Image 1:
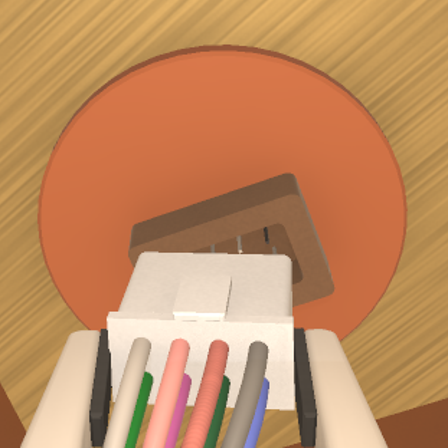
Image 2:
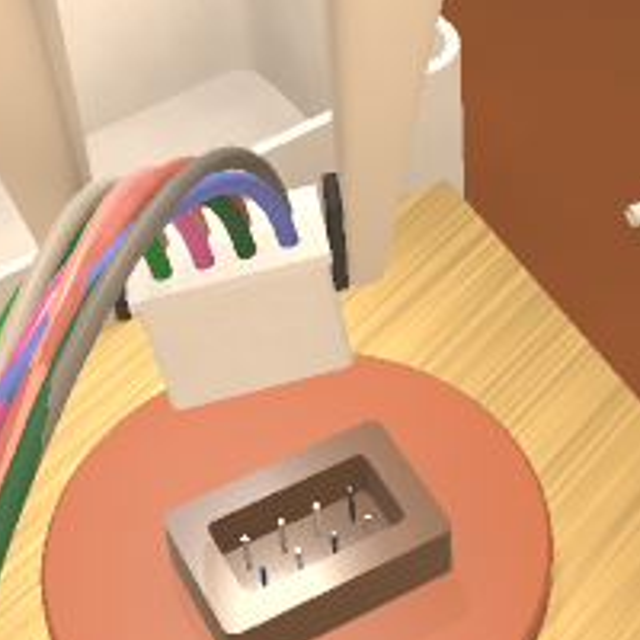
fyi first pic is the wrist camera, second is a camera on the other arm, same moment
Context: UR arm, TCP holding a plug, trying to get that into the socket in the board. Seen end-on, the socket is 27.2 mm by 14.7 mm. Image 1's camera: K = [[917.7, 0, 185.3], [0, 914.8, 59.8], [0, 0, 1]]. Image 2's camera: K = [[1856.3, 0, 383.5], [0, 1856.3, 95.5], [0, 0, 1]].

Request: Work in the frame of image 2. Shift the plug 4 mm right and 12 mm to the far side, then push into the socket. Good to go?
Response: Not yet. That move goes the wrong way. Swing the plug's back end 7° right and 3° to the near side, pivoting on its leading end. Roll it 18° counterclockwise, as seen from its back end. Shift the plug 4 mm right and 12 mm to the near side. Then slide it straight in.
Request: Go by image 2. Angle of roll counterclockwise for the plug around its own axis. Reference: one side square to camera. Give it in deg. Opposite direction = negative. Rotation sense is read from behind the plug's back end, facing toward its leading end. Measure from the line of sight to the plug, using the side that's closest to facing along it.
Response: -5
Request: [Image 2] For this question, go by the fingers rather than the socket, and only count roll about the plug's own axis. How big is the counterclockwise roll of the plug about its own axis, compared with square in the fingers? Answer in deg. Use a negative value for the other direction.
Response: 2
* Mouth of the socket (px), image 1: x=231, y=271
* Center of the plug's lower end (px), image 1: x=215, y=289
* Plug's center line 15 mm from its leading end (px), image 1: x=206, y=336
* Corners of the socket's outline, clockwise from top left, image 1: x=158, y=262, x=282, y=221, x=305, y=280, x=183, y=319
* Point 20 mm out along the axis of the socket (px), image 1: x=235, y=328
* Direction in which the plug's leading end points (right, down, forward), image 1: [0.13, -0.27, 0.95]
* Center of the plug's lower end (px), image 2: x=258, y=354
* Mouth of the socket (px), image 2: x=306, y=521
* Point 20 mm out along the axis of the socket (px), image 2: x=295, y=436
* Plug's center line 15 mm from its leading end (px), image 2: x=235, y=282
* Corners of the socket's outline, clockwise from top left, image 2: x=204, y=524, x=362, y=452, x=408, y=518, x=246, y=596
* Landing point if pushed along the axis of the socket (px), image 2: x=273, y=464
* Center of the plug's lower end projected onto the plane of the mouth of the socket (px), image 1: x=213, y=221
